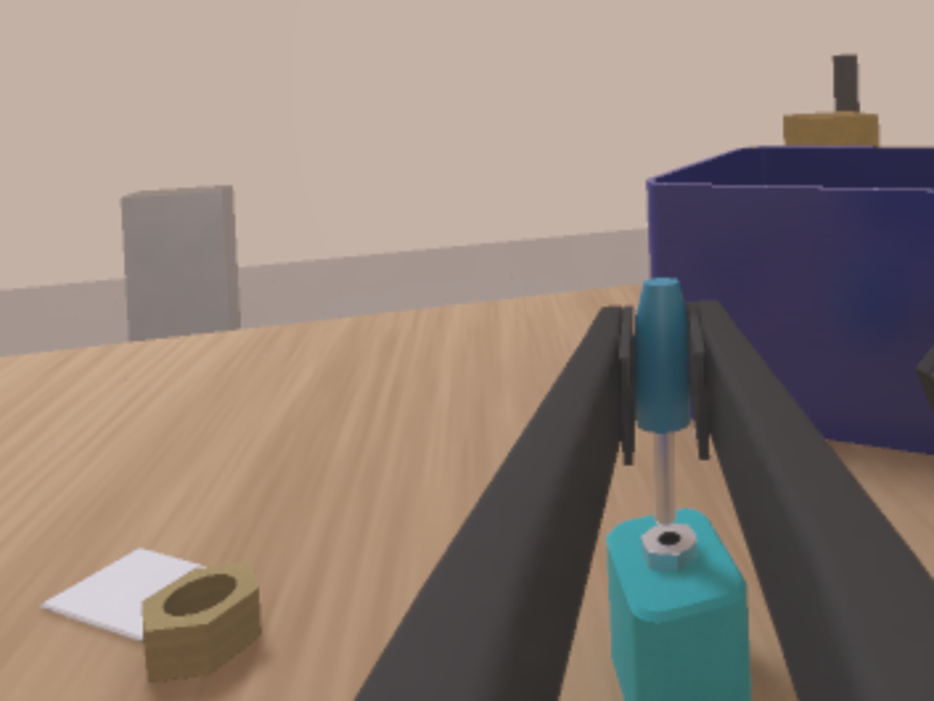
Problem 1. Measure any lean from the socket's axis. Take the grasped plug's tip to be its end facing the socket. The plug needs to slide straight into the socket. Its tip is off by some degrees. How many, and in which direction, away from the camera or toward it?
4 degrees, toward the camera.
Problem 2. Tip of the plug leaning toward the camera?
Yes
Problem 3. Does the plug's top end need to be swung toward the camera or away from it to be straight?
The top end needs to be swung toward the camera.
